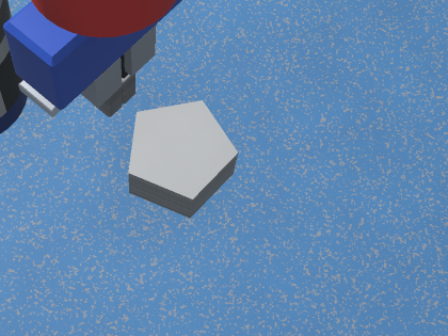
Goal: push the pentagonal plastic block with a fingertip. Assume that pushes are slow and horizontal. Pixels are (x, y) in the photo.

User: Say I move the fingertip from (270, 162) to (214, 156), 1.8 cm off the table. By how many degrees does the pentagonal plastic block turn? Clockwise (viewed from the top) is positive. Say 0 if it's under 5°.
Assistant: 0

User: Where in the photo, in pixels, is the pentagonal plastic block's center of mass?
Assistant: (178, 157)

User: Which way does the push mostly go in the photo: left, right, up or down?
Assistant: left
